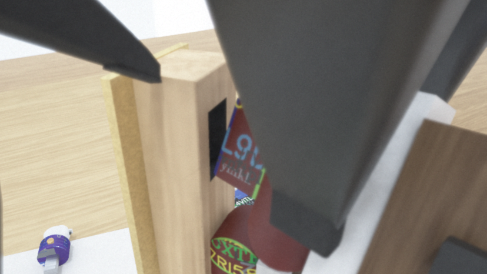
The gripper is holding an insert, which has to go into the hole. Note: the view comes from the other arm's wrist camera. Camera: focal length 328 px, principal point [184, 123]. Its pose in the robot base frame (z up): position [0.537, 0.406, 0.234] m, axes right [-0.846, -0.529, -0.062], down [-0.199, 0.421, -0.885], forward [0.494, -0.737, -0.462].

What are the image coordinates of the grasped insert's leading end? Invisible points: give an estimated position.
[236, 136]
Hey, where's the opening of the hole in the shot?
[218, 140]
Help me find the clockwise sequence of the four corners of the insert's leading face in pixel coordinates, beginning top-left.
[237, 98], [258, 102], [236, 170], [213, 172]
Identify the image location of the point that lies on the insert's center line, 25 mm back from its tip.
[295, 163]
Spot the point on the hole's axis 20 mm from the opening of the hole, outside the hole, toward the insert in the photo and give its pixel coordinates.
[268, 152]
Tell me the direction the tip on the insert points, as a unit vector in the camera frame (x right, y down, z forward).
[-0.65, -0.32, 0.69]
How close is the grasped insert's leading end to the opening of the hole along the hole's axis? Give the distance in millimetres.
7.3 mm
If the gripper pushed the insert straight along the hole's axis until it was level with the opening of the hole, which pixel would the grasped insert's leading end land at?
[219, 132]
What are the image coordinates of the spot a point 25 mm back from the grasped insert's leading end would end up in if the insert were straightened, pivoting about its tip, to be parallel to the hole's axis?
[305, 153]
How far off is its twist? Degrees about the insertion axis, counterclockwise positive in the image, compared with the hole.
-25
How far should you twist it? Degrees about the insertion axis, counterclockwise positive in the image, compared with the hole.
+25
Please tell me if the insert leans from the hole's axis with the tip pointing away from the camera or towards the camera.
Away
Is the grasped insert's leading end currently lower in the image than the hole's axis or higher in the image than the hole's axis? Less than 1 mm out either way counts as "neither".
Higher
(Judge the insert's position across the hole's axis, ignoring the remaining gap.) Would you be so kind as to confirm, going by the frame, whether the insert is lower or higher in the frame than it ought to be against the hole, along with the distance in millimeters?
Higher, 2.9 mm
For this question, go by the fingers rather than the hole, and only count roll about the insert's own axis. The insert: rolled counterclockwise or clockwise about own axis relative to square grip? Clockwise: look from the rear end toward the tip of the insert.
Clockwise
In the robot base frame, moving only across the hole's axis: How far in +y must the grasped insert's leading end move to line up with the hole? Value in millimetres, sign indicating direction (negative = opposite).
0.9
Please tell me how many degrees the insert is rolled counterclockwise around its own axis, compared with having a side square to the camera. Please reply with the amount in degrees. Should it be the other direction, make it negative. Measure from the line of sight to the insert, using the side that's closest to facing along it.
12
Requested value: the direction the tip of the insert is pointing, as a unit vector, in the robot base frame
[0.95, -0.30, 0.01]
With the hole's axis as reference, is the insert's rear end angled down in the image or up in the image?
Down
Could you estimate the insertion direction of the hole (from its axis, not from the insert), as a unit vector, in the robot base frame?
[1.00, 0.00, 0.00]
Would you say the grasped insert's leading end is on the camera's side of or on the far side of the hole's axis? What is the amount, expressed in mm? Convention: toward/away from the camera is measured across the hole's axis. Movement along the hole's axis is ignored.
0.8 mm to the camera's side
